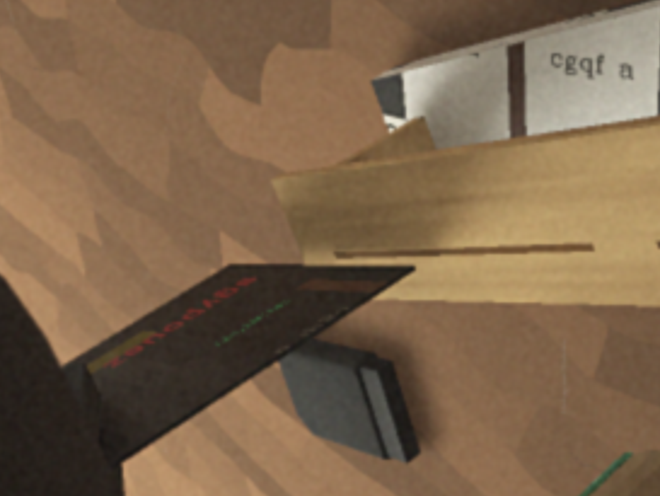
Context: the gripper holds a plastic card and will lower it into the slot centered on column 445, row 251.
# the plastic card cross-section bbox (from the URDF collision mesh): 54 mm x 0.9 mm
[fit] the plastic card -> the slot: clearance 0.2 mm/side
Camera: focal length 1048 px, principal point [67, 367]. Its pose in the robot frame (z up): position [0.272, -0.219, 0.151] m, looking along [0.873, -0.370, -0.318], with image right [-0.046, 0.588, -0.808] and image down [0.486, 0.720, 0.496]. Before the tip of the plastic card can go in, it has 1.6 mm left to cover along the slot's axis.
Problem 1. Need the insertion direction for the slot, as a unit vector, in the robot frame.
[0.00, 0.00, -1.00]

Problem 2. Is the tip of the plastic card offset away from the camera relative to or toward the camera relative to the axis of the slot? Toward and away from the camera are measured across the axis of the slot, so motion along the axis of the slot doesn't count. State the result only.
away

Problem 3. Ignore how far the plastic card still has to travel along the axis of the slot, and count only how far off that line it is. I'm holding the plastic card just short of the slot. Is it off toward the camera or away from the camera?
It's off away from the camera.

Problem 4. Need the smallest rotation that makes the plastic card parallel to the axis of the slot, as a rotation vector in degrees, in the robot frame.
[0, 0, 0]

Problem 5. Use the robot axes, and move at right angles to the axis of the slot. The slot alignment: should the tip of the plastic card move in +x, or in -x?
-x

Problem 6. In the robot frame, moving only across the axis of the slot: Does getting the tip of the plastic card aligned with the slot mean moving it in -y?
no
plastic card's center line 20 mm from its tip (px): [230, 317]
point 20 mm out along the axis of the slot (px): [353, 312]
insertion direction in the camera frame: [0.81, -0.50, 0.32]
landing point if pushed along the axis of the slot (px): [318, 262]
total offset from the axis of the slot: 32.8 mm
